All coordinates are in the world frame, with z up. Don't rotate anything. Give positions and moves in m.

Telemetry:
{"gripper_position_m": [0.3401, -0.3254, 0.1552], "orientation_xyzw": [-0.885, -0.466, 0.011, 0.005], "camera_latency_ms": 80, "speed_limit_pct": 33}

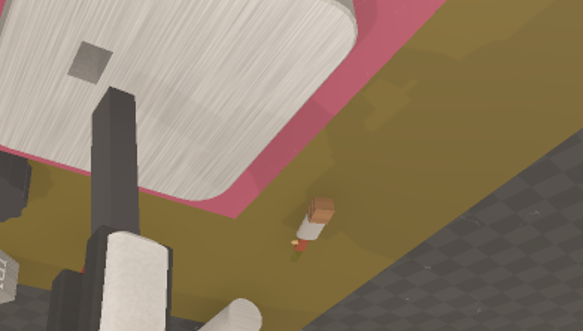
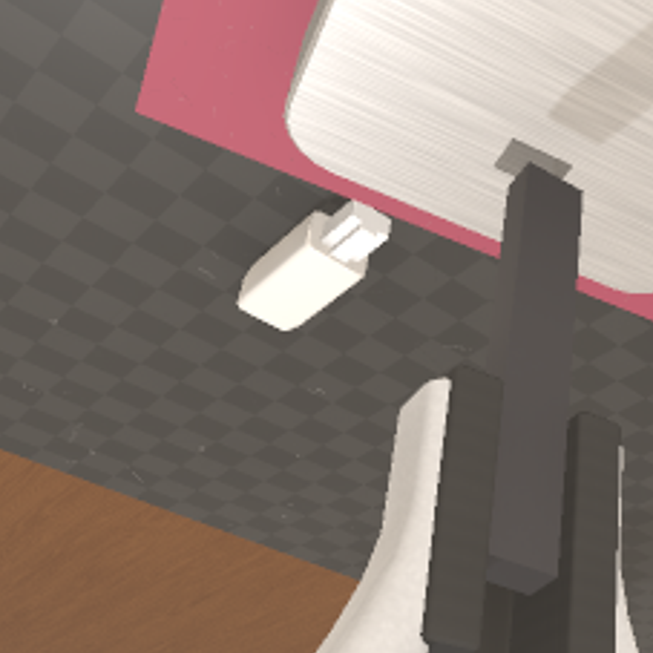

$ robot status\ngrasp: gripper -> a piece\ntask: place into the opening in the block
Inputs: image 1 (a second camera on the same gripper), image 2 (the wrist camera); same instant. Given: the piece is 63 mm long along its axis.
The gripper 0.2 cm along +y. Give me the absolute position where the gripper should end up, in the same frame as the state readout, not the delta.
[0.3401, -0.3234, 0.1552]
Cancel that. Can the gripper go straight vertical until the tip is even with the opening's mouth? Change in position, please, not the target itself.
[0.0000, 0.0000, -0.0099]
